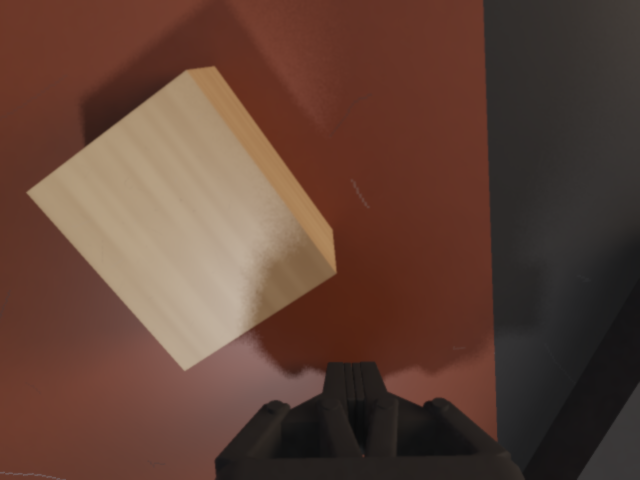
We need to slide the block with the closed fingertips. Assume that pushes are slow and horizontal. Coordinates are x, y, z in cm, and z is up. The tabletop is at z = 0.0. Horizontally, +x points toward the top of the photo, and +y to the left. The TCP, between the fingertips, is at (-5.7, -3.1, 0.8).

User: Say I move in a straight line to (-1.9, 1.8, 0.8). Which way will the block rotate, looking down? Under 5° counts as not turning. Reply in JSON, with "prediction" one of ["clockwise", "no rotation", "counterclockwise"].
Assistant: {"prediction": "clockwise"}

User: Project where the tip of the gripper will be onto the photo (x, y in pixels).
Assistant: (192, 281)

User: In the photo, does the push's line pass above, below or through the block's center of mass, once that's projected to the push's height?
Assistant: Below it

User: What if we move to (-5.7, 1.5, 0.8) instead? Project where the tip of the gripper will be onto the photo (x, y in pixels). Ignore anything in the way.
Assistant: (208, 389)
